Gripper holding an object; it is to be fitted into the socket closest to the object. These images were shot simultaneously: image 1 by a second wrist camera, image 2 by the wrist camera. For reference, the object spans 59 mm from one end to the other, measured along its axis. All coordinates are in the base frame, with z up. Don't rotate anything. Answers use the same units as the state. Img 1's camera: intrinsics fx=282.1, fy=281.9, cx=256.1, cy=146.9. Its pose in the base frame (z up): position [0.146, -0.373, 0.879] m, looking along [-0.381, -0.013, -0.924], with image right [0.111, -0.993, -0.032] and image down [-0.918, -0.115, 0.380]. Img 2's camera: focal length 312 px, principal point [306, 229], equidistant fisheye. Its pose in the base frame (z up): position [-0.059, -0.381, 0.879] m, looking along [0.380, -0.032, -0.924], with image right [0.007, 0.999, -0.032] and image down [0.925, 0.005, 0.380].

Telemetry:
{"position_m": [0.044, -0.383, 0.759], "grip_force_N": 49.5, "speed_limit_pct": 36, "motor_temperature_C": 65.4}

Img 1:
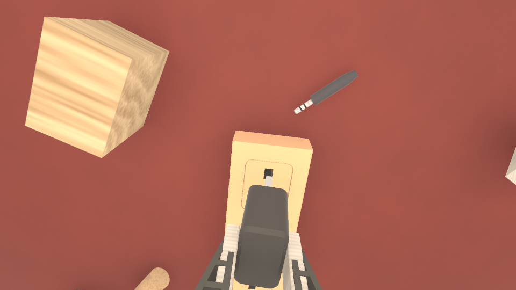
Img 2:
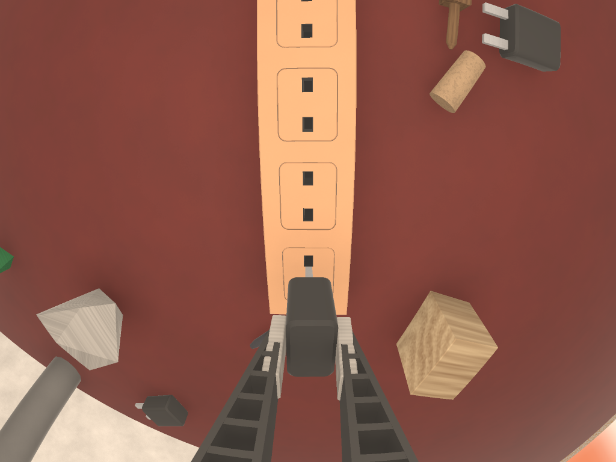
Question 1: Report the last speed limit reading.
36%
